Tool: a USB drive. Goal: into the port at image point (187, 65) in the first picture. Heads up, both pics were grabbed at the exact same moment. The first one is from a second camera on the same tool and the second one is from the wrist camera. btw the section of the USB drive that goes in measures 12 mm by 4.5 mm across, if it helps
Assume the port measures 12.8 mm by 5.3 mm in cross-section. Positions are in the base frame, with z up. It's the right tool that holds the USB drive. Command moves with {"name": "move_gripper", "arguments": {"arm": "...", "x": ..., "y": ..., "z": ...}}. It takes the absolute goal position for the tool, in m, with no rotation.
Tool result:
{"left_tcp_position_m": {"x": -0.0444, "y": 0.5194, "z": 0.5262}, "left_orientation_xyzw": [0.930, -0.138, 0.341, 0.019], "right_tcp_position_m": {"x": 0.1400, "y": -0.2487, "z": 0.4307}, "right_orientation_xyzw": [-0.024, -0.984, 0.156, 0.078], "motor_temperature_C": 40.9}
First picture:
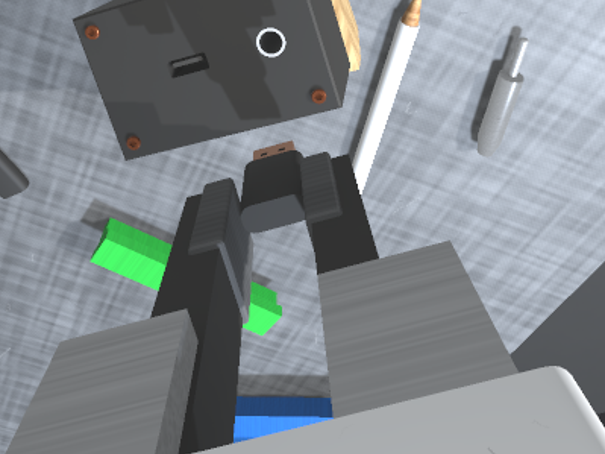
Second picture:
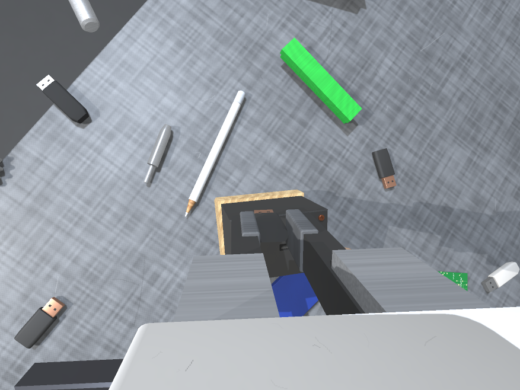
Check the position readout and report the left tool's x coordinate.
-0.0444 m
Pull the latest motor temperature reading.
40.9 C
